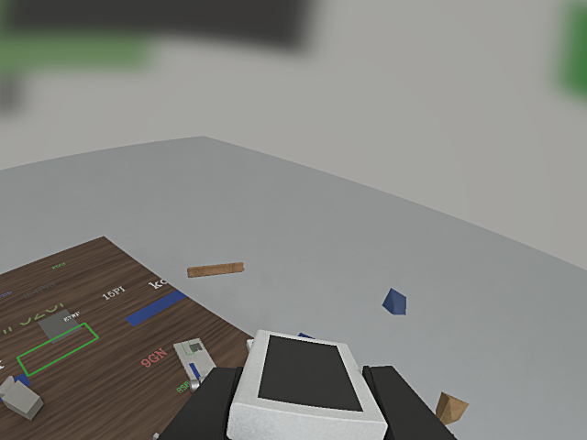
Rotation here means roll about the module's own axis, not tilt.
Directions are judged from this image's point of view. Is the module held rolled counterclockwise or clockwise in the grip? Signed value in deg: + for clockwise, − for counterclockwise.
11
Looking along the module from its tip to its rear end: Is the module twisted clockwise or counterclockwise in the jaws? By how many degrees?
11° counterclockwise
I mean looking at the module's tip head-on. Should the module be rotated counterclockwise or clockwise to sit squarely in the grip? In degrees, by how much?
11° clockwise
